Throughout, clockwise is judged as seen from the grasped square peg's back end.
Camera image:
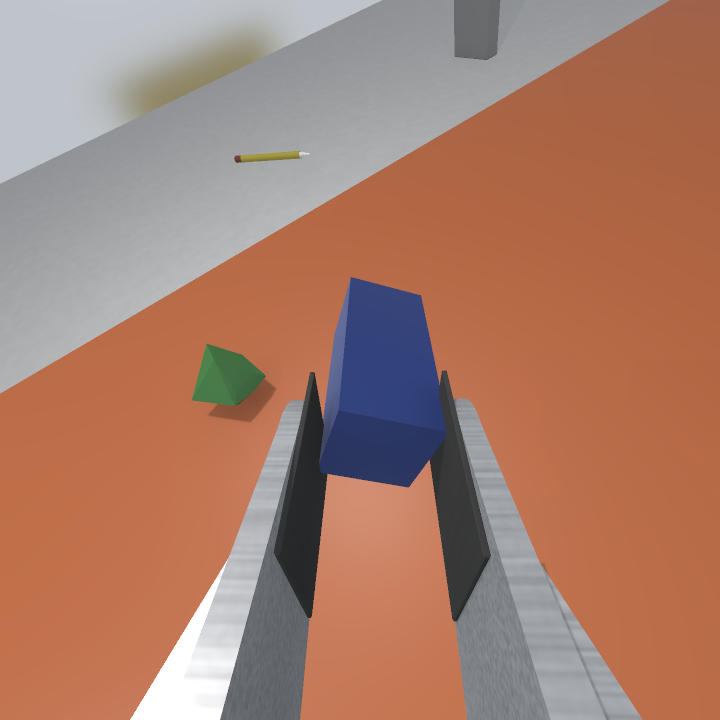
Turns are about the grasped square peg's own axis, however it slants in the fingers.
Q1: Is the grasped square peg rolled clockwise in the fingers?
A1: Yes
